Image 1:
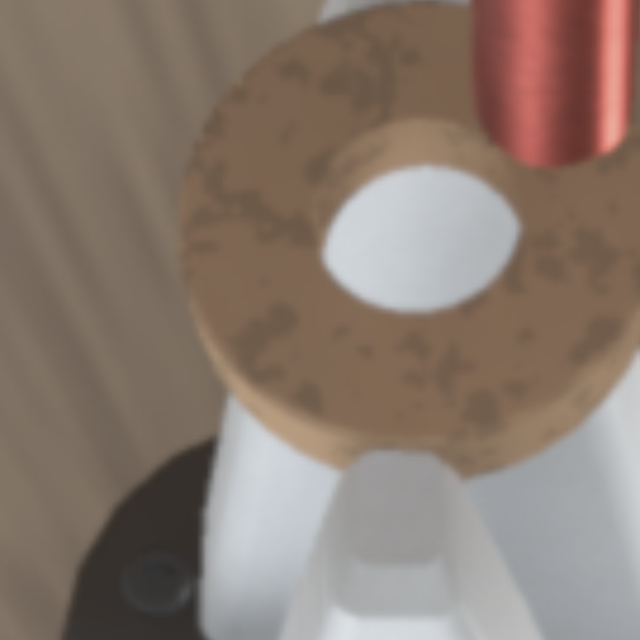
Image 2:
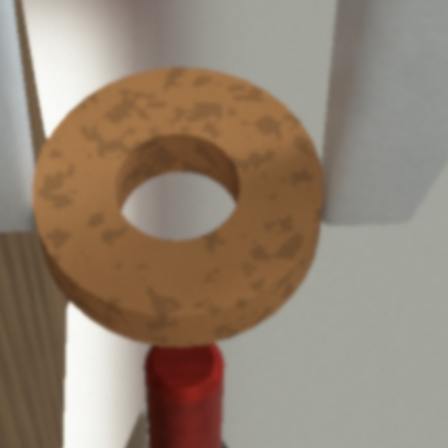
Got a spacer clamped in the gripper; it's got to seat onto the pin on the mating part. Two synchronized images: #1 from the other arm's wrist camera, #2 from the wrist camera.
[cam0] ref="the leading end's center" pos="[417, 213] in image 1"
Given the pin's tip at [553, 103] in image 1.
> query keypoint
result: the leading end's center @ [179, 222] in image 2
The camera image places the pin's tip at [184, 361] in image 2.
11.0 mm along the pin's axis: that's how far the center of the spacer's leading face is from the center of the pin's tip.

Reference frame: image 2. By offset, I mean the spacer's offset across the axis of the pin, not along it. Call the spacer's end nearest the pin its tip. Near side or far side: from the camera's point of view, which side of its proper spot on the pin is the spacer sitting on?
Far side
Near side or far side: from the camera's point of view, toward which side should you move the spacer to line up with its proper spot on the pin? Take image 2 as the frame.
Near side
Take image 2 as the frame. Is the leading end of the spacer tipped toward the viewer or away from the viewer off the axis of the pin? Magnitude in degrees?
2° away
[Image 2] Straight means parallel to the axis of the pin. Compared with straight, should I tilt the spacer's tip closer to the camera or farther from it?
Closer to the camera.
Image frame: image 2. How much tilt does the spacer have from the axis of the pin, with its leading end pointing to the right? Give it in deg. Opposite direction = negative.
1
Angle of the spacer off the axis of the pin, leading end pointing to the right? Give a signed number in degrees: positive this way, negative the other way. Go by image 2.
1
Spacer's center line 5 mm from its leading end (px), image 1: [424, 258]
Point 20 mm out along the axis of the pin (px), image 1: [548, 302]
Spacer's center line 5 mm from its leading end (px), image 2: [177, 186]
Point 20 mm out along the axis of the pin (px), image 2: [182, 219]
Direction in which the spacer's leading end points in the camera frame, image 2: [0.04, 0.45, 0.89]
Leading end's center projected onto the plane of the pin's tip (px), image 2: [180, 298]
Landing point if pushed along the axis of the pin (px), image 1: [410, 98]
